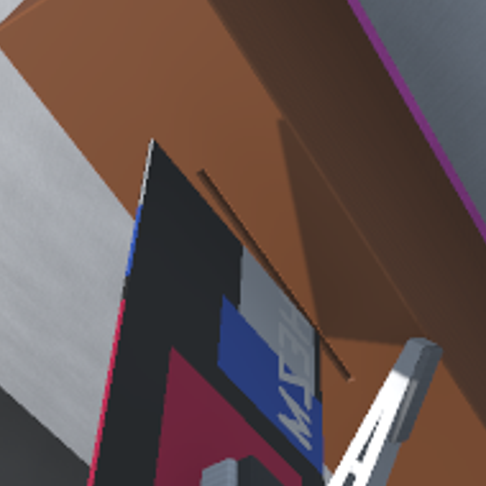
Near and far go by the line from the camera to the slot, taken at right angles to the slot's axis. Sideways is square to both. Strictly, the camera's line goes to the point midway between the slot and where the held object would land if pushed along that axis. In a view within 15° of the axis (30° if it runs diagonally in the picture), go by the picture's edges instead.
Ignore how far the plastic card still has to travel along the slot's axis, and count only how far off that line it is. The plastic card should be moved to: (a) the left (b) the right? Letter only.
b
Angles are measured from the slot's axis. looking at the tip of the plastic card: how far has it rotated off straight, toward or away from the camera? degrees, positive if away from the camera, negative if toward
+5.8°
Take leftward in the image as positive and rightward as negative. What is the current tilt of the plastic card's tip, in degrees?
13.8°
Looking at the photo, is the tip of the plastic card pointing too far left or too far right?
It's pointing too far left.
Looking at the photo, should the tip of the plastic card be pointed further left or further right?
It should be pointed further right.
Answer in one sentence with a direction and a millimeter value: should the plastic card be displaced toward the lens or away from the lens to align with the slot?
It should be displaced 8 mm away from the lens.
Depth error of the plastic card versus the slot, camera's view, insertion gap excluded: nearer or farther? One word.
nearer
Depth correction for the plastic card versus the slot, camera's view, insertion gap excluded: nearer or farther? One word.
farther
